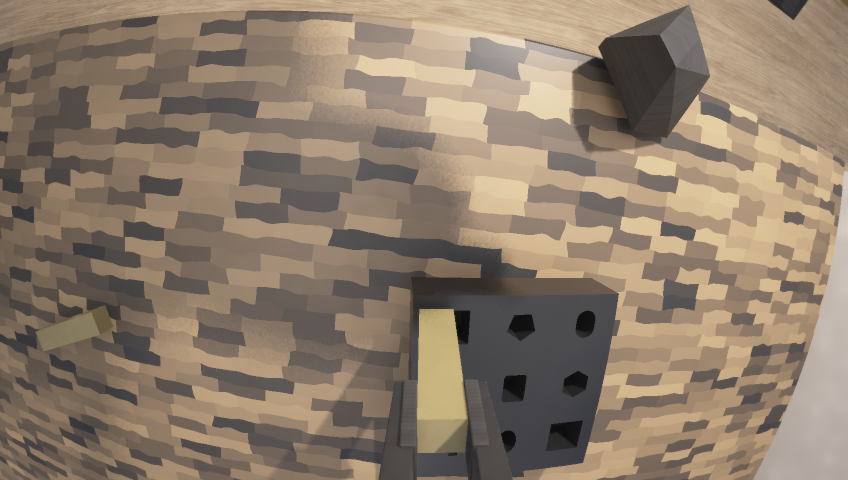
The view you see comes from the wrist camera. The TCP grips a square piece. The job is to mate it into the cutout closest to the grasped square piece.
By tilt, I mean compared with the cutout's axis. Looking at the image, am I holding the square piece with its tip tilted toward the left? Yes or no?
No

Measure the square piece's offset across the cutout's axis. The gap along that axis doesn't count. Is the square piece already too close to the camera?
Yes

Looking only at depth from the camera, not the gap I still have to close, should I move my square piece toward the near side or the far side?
Toward the far side.

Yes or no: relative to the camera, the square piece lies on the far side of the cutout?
No

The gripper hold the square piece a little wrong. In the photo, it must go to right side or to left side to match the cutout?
Right side

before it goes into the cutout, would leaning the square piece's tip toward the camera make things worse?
yes
